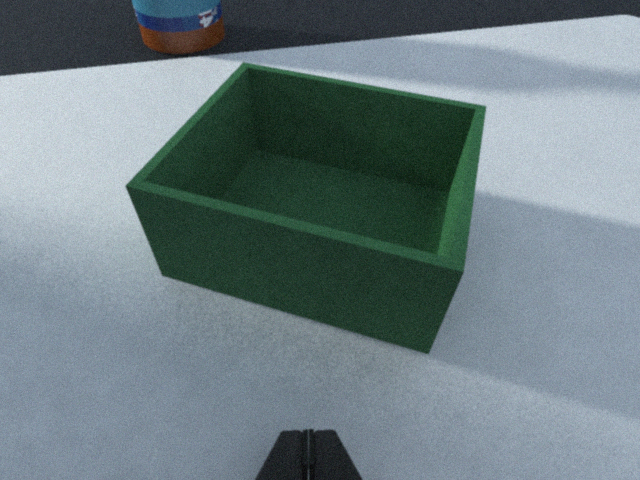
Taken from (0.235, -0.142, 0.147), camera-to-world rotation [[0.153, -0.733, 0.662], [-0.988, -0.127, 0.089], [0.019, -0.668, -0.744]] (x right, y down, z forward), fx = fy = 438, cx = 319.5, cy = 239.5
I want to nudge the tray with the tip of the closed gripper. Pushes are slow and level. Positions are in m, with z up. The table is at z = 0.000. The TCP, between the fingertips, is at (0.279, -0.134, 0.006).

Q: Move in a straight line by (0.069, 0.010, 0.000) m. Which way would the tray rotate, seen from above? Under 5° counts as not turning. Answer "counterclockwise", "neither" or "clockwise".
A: neither
